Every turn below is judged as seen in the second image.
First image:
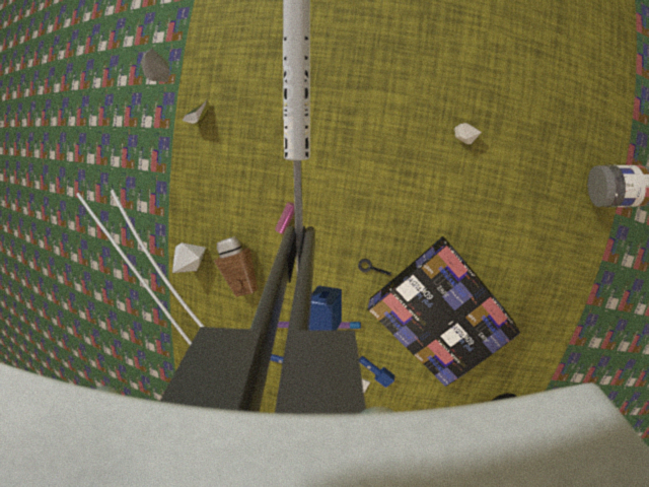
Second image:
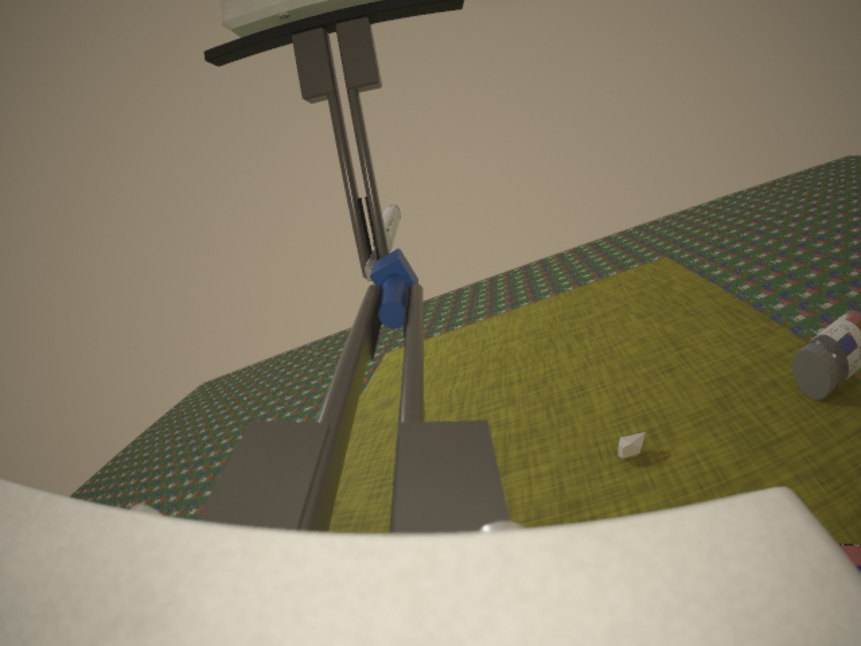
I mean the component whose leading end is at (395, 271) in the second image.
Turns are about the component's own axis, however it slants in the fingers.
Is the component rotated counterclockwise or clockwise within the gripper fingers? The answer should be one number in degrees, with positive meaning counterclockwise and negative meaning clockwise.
28
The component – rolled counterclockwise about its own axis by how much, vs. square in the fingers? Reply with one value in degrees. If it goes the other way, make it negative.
28
